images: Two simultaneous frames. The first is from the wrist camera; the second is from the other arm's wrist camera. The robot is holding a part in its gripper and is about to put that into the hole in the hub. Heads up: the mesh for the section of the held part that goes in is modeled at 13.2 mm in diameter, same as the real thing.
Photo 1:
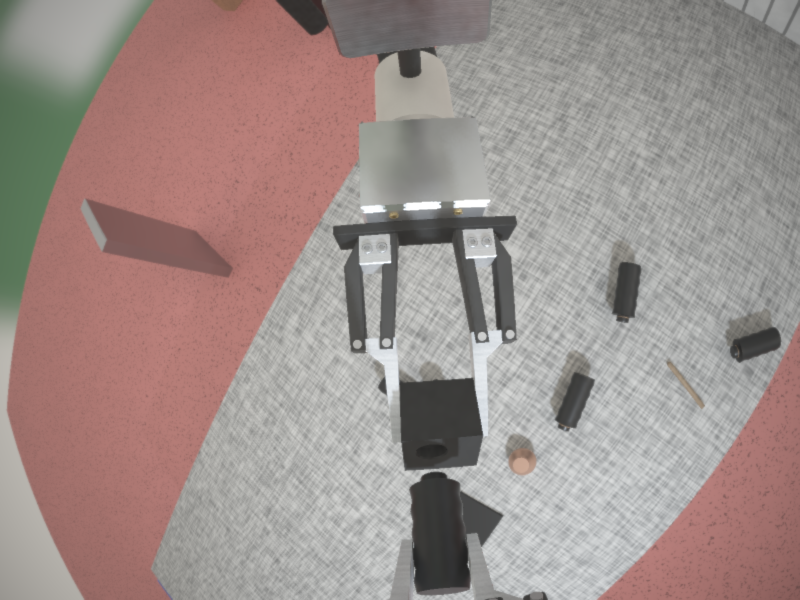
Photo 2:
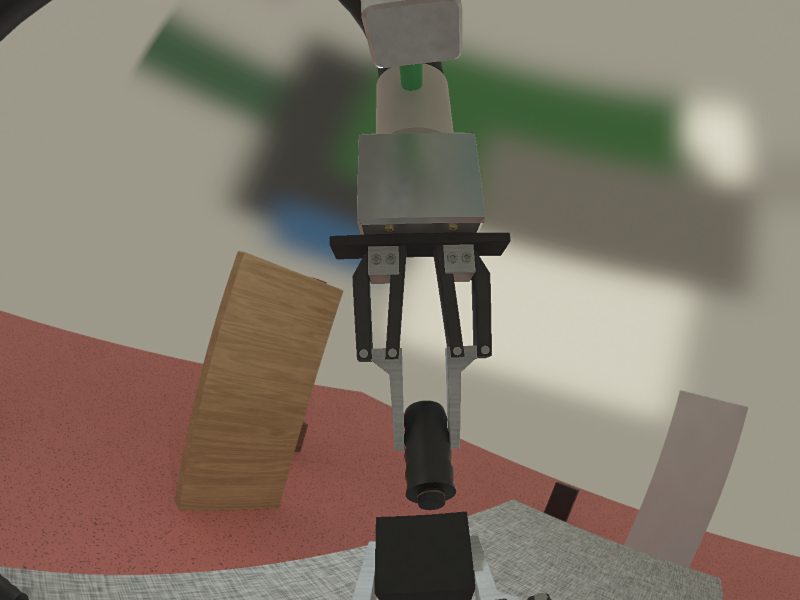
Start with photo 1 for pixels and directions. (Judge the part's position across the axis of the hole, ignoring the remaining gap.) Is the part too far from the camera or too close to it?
Too far from the camera, by 3 mm.
